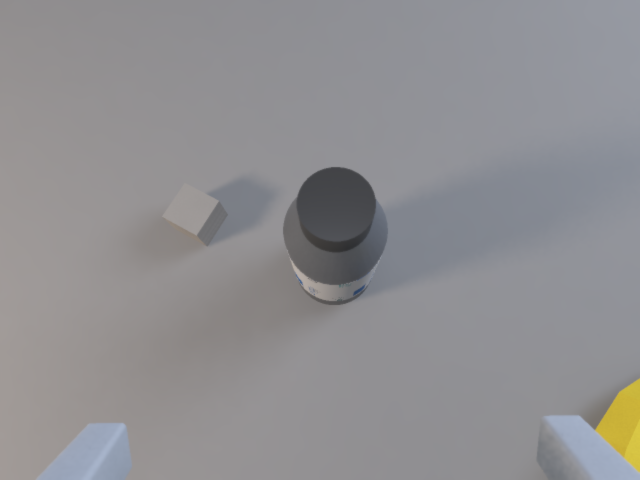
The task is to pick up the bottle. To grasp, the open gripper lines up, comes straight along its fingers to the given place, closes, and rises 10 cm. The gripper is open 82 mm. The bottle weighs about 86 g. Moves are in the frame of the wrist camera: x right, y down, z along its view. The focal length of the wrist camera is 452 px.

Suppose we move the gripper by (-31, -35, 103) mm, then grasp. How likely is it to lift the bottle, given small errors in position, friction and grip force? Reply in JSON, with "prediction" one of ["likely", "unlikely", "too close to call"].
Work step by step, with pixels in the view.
Open fingertips: (157, 256) and (348, 251)
Their height above the table: 59 mm
Way in: a finger hits the bottle at (352, 252).
Answer: {"prediction": "unlikely"}
